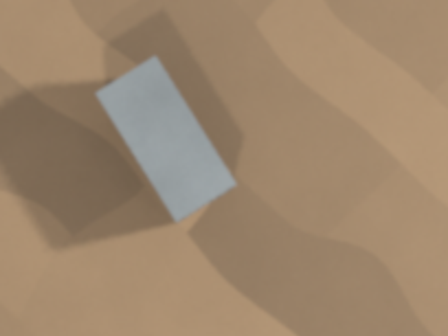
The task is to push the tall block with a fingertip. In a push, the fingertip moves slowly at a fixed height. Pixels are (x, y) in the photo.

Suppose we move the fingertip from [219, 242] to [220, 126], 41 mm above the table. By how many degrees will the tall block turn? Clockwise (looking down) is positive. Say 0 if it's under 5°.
-30
